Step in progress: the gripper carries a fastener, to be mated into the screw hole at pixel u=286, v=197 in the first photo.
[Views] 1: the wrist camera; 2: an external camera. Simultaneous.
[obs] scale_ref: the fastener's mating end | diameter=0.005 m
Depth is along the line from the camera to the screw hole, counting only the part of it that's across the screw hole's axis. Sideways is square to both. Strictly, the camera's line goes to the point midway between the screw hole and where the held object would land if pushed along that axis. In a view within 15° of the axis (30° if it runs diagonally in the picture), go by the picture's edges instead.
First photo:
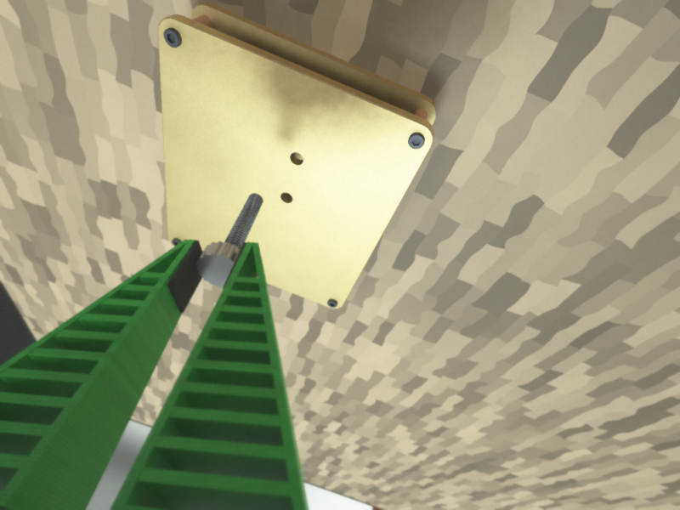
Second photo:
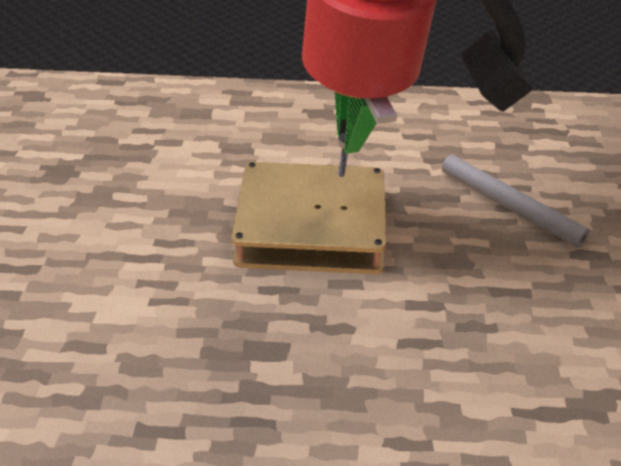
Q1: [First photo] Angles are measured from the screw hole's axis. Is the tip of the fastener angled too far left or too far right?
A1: Too far left

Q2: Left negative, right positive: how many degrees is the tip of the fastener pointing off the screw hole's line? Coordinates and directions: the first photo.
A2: -5°

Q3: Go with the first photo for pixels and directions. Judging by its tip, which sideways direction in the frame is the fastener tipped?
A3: Left

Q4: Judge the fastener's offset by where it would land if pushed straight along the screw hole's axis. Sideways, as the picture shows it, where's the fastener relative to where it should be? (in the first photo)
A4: Too far left

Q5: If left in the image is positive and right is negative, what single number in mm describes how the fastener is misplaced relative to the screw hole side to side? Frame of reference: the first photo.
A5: +8.7 mm

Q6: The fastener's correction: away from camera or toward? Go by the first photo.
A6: Away from the camera.

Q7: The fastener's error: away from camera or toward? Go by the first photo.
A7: Toward the camera.

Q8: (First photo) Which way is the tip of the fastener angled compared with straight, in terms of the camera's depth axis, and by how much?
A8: Away from the camera, 6°
